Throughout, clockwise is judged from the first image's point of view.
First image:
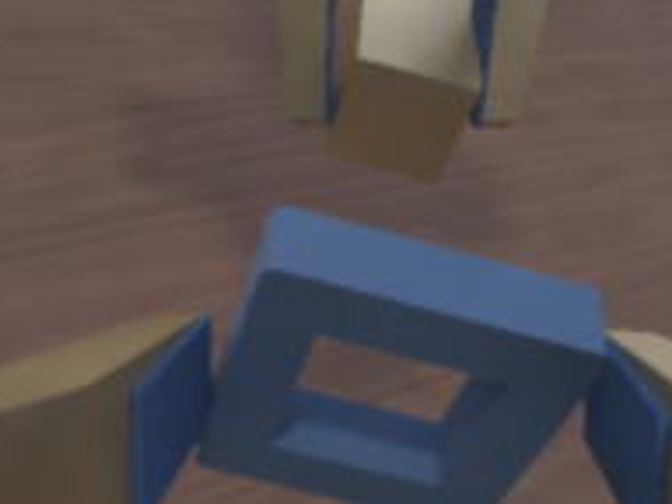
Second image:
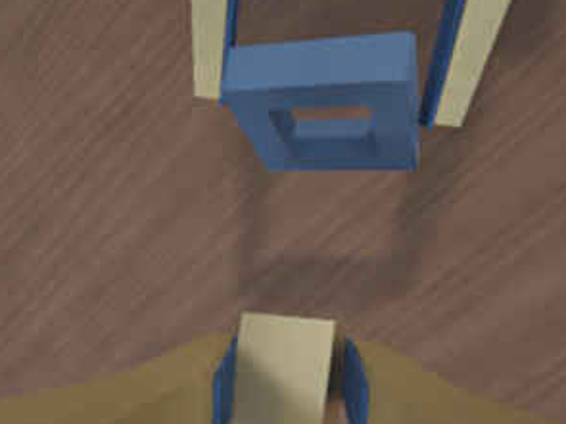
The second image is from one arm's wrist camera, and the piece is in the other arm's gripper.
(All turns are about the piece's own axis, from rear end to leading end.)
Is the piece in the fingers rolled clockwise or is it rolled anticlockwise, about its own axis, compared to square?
Clockwise
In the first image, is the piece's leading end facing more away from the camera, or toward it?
Away
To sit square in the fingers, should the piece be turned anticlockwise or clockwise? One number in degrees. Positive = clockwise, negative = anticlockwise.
-18
